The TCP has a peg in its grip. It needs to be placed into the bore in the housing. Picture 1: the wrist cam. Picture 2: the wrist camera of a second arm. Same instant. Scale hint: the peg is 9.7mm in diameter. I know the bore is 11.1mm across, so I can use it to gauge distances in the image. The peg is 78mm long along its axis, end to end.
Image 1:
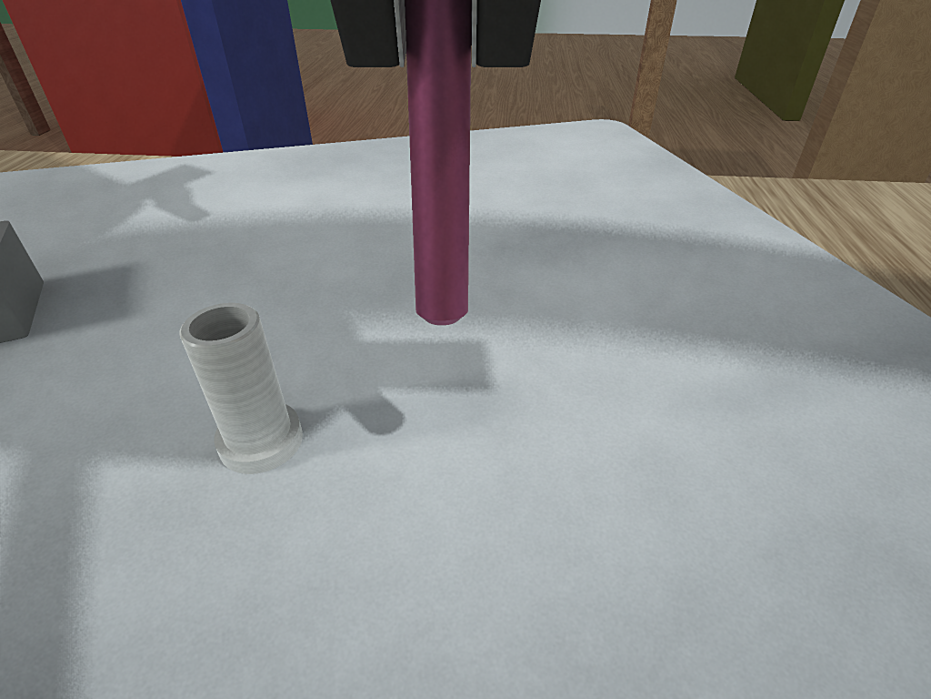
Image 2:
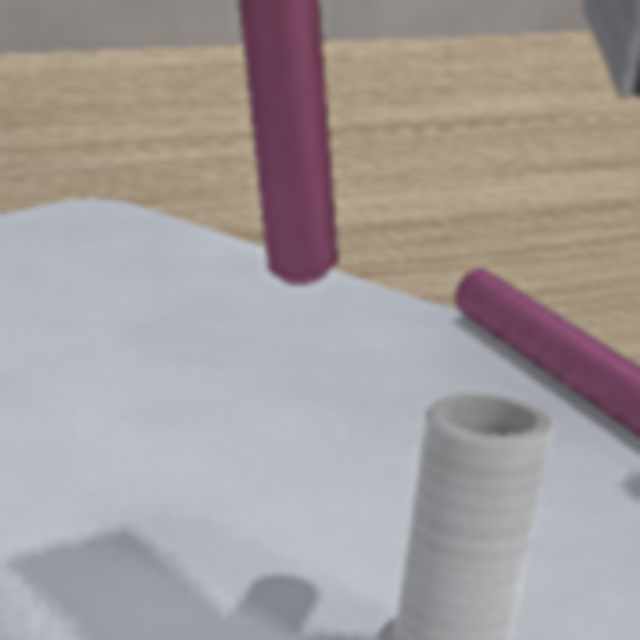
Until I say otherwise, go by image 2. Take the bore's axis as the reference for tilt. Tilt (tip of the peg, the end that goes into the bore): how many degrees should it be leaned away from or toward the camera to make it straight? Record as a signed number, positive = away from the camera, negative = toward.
-7°

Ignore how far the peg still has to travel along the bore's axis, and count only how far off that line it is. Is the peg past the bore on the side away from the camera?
Yes

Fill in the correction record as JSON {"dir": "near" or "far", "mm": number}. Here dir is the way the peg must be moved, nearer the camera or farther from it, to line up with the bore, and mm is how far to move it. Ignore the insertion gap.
{"dir": "near", "mm": 35.6}

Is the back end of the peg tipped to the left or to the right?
left

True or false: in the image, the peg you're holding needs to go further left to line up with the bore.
False

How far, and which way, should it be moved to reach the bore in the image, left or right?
24.9 mm right
